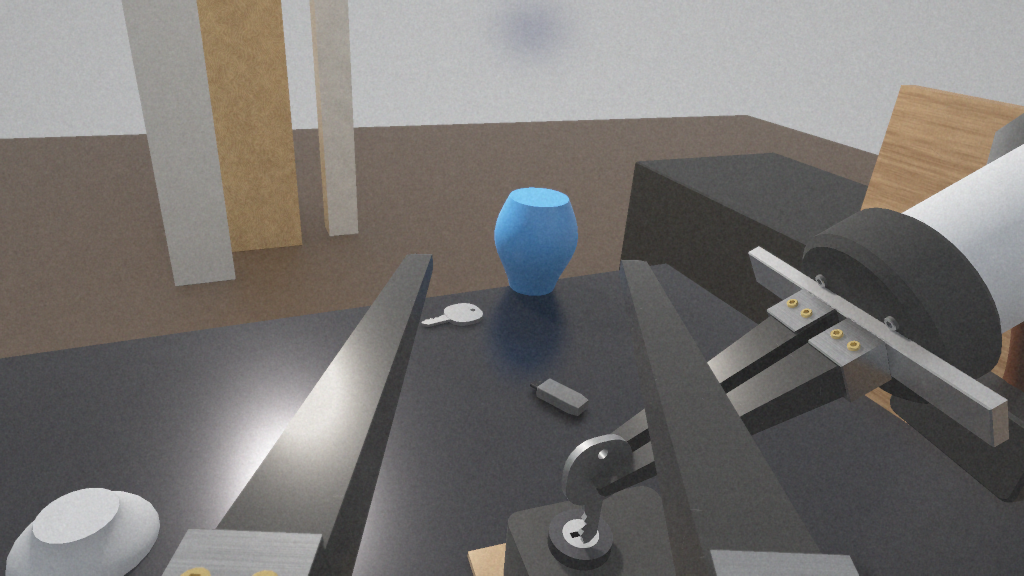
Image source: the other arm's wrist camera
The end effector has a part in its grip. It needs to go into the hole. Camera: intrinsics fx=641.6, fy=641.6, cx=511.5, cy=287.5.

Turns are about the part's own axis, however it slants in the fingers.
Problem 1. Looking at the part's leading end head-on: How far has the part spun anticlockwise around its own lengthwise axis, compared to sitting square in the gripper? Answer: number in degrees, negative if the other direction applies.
-10
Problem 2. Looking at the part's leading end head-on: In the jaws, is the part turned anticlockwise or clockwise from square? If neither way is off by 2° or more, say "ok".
clockwise
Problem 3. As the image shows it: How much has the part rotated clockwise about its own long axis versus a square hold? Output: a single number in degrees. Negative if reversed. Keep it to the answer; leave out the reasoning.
-10
